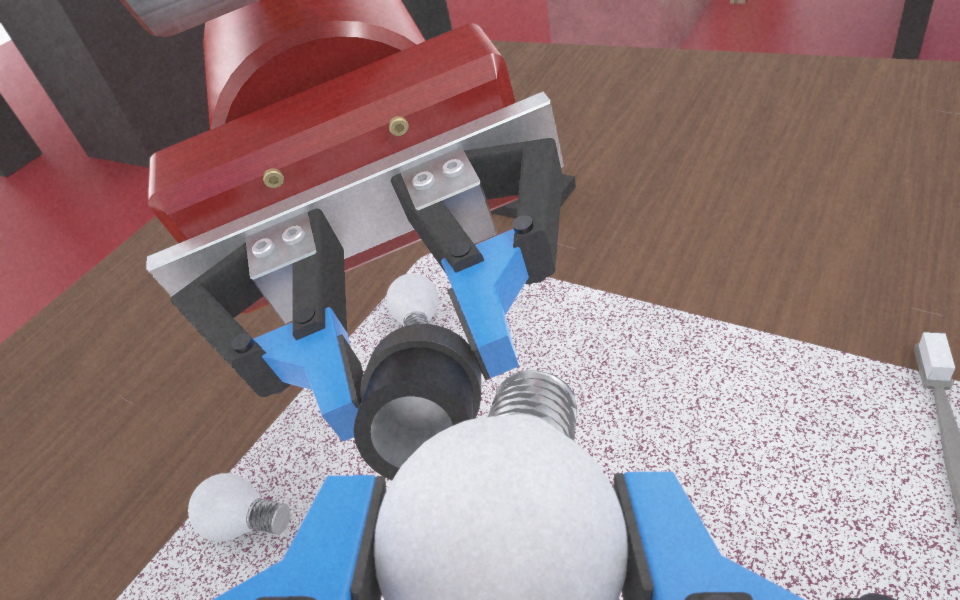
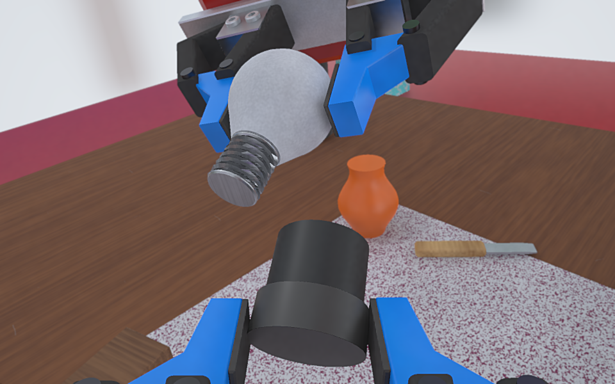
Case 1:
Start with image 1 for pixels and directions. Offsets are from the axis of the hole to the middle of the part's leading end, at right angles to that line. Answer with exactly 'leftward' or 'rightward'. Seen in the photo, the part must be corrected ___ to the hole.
leftward
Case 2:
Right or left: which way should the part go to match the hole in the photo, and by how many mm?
Left, 21 mm
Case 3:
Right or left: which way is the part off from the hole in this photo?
It's off to the right.
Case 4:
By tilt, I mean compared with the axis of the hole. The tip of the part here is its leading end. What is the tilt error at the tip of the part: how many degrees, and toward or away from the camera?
4.9° toward the camera
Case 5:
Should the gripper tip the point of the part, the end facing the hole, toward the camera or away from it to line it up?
Away from it
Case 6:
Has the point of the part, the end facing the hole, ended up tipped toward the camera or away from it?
Toward the camera
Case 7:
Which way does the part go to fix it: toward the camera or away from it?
Away from the camera, 12 mm.
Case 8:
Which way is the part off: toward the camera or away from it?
Toward the camera, 12 mm.
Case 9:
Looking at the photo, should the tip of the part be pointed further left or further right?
It should be pointed further left.
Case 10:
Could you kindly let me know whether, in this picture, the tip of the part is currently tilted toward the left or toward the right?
The tip is tilted toward the right.
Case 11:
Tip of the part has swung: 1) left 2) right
2
